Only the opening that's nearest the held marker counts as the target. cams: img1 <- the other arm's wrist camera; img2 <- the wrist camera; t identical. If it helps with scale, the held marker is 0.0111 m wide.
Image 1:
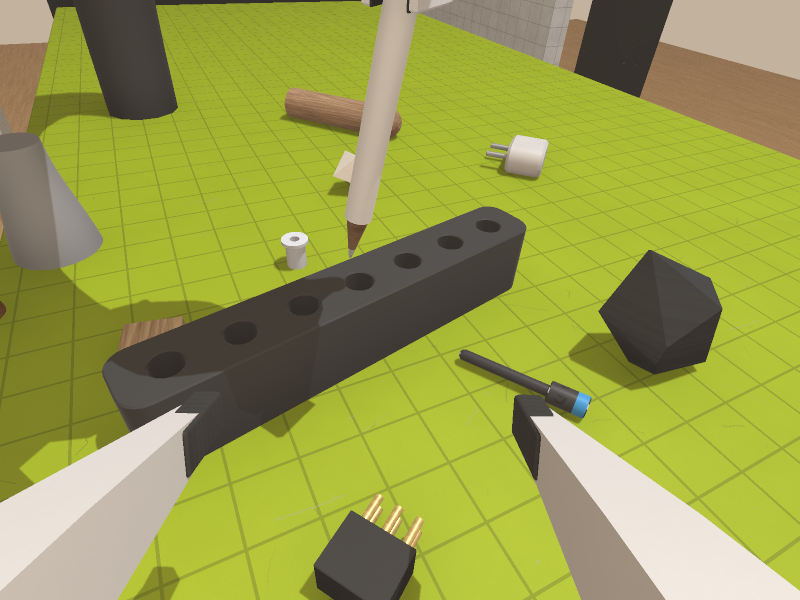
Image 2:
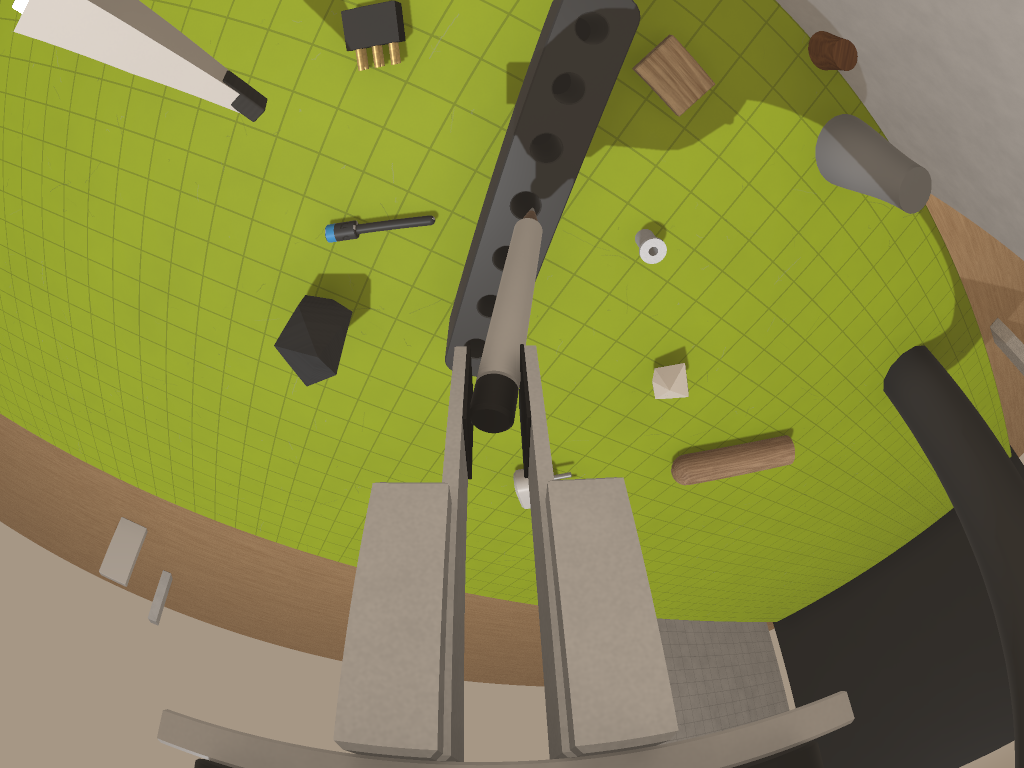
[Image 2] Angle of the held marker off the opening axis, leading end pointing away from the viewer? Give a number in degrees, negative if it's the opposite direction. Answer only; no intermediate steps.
-3
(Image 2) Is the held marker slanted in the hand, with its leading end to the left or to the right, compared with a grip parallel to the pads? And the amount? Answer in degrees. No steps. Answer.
right, 9 degrees
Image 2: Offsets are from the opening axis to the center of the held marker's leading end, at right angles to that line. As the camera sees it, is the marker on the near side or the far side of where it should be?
the near side
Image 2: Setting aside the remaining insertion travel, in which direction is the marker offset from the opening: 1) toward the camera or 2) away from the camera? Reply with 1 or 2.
1
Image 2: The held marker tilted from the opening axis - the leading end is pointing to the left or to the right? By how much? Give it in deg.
right, 10 degrees
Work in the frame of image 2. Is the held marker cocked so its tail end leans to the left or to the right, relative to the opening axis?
left
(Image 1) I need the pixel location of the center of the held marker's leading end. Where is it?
(350, 257)
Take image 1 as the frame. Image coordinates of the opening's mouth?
(359, 280)
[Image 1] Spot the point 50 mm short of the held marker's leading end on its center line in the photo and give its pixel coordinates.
(371, 149)
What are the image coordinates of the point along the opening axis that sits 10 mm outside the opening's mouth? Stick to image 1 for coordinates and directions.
(359, 262)
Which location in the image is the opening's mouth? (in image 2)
(525, 205)
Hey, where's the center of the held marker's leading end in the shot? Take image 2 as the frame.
(532, 208)
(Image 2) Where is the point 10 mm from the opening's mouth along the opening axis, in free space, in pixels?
(527, 213)
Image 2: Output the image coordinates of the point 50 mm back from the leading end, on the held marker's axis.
(520, 271)
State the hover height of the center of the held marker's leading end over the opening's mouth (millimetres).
14.2 mm
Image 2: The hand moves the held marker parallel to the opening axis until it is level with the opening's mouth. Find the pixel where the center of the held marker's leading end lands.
(530, 198)
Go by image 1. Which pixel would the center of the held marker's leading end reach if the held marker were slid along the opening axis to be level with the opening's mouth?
(350, 283)
